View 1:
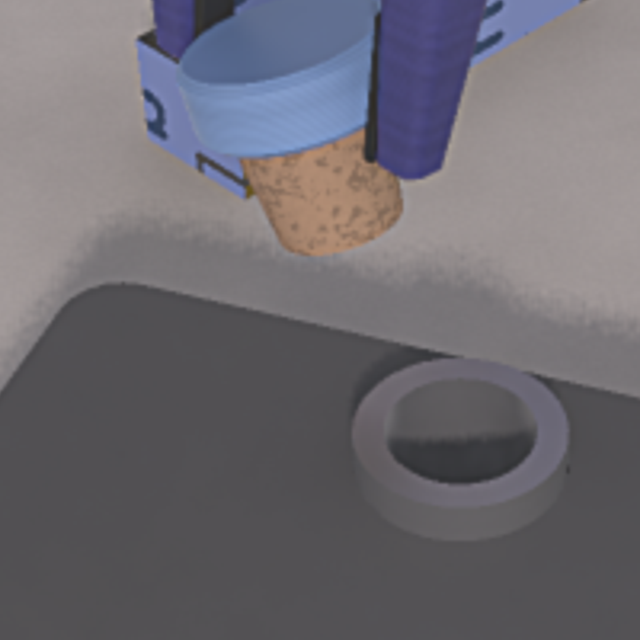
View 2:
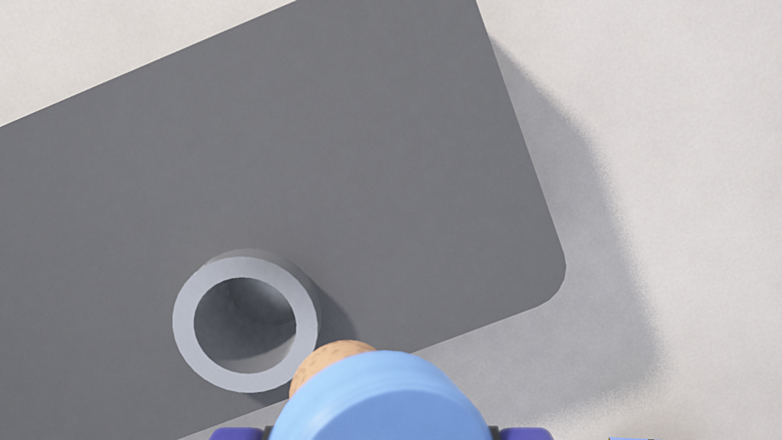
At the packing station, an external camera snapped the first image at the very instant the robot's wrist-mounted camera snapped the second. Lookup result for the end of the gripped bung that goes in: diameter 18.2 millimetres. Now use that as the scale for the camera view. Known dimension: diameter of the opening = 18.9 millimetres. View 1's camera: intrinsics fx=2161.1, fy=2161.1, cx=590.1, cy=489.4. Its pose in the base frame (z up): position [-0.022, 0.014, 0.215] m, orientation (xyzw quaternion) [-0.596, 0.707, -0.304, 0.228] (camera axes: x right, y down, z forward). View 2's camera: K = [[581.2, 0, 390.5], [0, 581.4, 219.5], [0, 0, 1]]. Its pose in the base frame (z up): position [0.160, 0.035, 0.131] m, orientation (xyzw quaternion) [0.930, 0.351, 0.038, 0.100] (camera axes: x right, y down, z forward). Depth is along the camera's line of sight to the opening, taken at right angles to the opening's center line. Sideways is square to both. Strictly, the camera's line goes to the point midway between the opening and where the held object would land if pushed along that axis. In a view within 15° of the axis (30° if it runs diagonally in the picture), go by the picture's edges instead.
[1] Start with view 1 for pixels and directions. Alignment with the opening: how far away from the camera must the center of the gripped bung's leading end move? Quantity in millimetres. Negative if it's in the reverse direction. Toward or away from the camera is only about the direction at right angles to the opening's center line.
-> -14.0
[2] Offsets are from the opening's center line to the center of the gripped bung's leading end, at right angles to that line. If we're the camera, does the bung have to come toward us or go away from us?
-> toward us
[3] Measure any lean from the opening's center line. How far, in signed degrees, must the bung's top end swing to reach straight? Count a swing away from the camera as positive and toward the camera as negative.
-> -11°
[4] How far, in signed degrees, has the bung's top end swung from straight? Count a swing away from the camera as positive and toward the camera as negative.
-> +11°
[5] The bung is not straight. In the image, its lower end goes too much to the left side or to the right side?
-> right
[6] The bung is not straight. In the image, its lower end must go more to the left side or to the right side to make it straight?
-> left
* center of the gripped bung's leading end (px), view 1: (341, 221)
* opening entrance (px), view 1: (460, 430)
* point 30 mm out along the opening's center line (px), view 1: (460, 238)
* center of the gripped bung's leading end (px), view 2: (342, 390)
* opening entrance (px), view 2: (245, 326)
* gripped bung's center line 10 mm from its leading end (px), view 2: (359, 424)
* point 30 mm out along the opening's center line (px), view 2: (189, 414)
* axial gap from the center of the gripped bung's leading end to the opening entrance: 21.6 mm
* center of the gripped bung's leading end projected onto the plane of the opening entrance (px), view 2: (351, 331)
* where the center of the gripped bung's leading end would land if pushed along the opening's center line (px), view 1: (348, 356)
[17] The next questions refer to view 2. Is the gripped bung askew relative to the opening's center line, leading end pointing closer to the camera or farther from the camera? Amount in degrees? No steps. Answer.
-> 8 deg farther
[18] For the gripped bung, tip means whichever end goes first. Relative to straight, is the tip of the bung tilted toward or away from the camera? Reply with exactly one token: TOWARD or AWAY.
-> AWAY
